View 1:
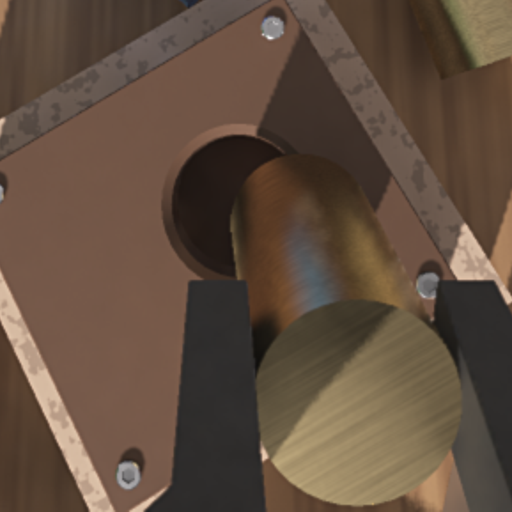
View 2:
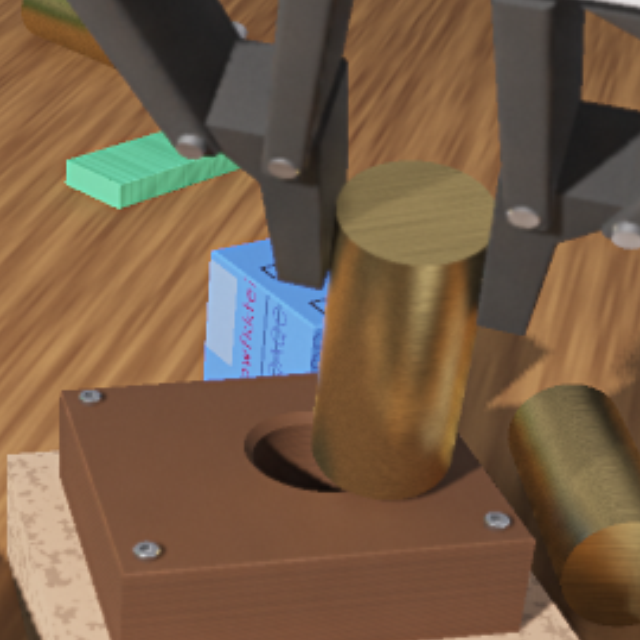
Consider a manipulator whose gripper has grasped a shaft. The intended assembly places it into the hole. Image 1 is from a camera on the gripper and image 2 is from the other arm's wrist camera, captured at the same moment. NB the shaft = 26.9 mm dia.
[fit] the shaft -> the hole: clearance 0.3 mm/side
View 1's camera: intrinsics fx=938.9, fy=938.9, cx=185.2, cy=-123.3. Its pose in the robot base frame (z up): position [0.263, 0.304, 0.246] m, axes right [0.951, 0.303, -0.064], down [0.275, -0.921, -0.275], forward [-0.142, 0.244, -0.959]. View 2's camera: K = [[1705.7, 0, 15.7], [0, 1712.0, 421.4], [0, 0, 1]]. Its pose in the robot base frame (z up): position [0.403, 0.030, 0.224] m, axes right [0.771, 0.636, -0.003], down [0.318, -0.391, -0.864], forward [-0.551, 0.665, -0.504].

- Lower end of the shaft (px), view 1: [300, 223]
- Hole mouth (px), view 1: [239, 204]
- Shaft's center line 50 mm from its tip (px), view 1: [345, 363]
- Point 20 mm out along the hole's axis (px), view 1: [238, 211]
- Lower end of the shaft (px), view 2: [381, 446]
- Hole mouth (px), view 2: [322, 450]
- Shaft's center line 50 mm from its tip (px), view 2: [410, 253]
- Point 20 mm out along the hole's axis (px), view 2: [331, 361]
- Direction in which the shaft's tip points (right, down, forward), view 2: [0.06, 0.67, 0.74]
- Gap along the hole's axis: 5.2 mm
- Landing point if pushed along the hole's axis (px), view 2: [378, 469]
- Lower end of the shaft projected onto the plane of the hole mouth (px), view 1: [299, 221]

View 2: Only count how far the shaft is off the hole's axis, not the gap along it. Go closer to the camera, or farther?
Farther.

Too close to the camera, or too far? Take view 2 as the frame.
Too close.

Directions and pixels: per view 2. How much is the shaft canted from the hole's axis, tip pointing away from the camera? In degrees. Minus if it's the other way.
+17

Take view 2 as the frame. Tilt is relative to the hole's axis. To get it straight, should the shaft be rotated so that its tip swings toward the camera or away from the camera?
Toward the camera

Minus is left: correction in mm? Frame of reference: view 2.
-11.2 mm

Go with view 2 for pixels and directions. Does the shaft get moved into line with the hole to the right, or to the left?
left
